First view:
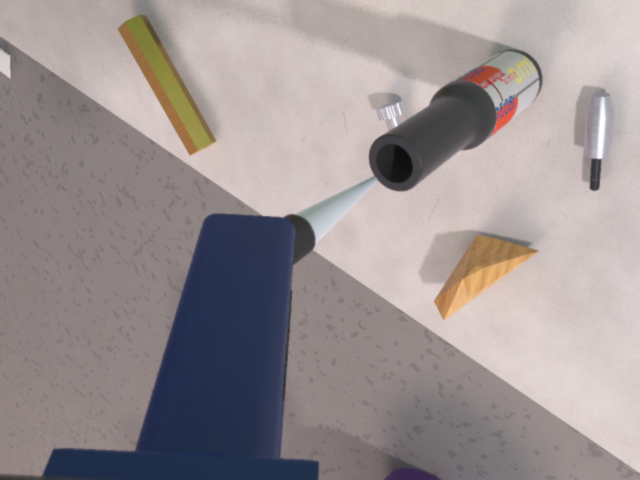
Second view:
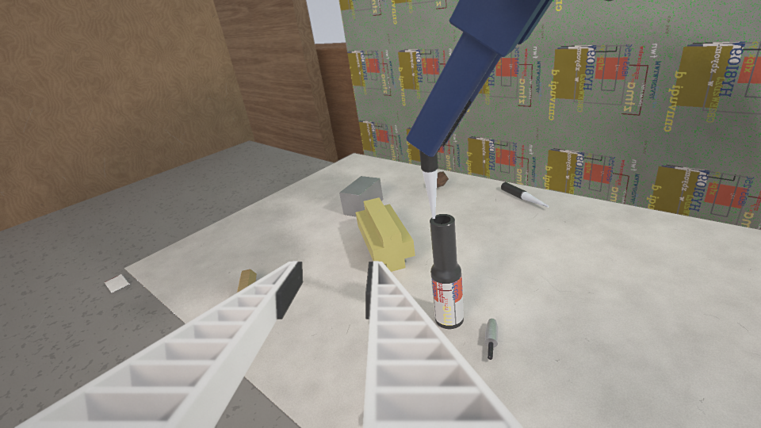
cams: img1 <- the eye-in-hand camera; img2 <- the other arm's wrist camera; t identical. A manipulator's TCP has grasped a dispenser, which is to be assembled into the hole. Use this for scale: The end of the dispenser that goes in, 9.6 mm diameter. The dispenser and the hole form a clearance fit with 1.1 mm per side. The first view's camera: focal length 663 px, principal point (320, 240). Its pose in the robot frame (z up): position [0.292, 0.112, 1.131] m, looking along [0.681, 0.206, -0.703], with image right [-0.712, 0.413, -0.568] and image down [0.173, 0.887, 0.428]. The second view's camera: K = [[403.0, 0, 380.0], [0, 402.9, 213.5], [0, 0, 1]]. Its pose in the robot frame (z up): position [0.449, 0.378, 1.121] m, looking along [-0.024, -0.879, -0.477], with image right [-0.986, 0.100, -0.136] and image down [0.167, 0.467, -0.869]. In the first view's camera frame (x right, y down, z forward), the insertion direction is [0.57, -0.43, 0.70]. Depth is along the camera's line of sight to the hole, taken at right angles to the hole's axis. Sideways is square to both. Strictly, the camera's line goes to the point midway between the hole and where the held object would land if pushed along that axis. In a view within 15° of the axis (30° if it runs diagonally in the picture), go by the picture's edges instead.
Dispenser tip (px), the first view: (374, 179)
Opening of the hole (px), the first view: (394, 163)
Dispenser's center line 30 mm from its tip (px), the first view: (313, 222)
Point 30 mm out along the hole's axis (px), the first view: (335, 205)
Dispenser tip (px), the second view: (433, 218)
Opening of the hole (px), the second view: (442, 219)
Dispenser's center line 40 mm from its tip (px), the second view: (429, 163)
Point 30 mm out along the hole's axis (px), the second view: (439, 180)
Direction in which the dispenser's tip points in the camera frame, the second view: [0.14, 0.87, 0.48]
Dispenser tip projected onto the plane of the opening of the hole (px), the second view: (434, 222)
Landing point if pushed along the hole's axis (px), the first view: (380, 175)
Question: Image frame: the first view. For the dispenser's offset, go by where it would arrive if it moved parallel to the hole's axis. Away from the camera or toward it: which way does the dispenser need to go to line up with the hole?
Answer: toward
